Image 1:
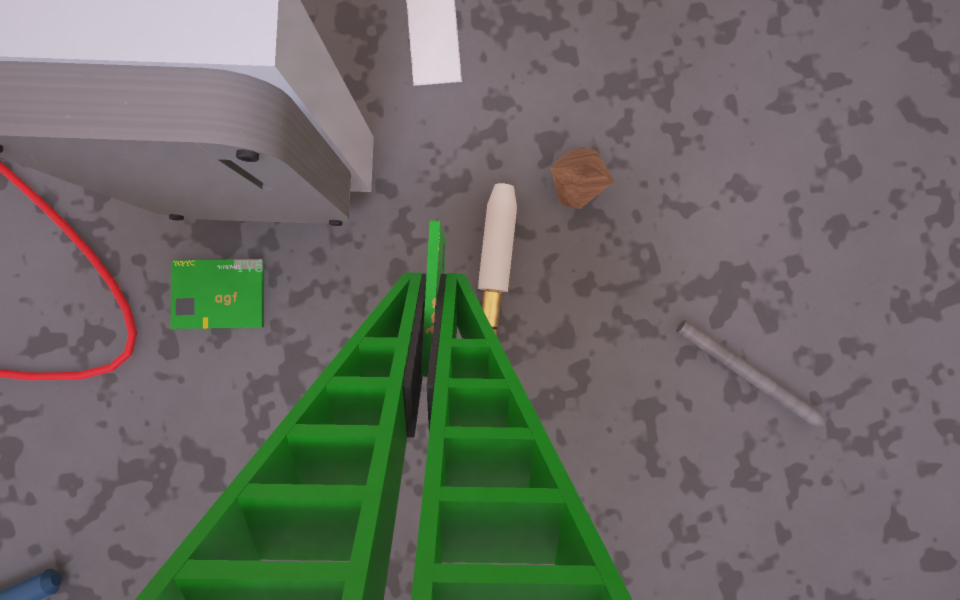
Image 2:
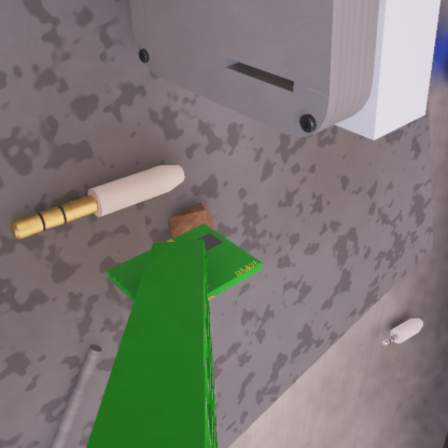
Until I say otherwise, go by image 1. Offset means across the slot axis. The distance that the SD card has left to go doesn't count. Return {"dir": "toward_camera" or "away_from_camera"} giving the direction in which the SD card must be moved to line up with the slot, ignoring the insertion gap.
{"dir": "away_from_camera"}

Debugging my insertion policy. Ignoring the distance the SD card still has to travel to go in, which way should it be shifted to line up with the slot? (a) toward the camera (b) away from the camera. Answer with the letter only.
b

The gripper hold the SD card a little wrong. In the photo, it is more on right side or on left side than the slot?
Right side

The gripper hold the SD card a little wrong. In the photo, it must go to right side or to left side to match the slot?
Left side

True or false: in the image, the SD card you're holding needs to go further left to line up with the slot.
True
